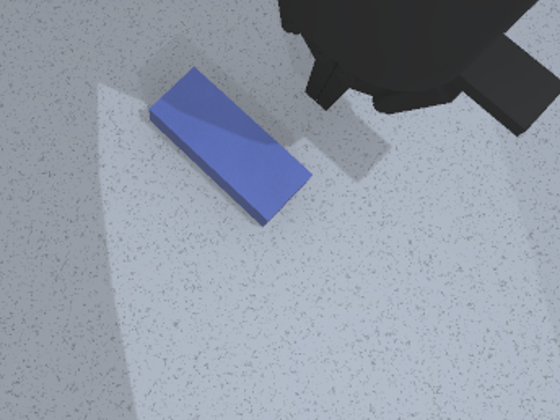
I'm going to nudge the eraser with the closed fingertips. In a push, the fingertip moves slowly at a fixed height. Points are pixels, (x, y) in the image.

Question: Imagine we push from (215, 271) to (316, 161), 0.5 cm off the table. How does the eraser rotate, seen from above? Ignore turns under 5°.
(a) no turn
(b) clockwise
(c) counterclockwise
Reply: c
